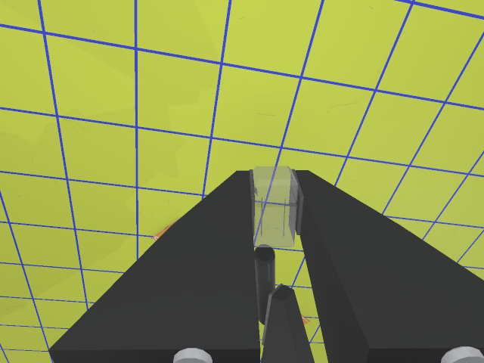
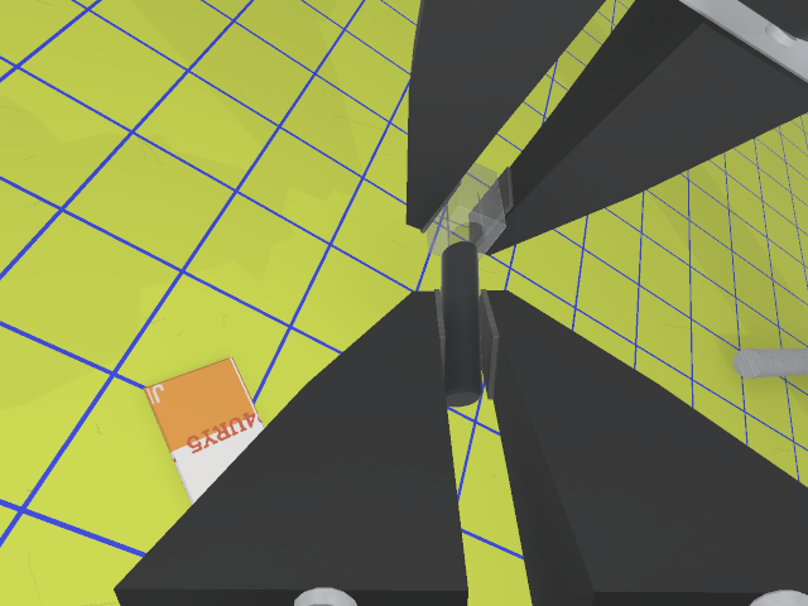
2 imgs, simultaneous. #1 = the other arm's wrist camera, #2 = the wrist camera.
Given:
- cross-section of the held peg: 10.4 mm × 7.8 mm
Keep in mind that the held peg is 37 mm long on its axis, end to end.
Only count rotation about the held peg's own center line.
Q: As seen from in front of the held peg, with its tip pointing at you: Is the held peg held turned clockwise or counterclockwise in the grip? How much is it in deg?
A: Counterclockwise, 28°

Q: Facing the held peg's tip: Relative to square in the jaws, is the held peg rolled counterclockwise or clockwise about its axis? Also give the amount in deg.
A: Counterclockwise, 28°
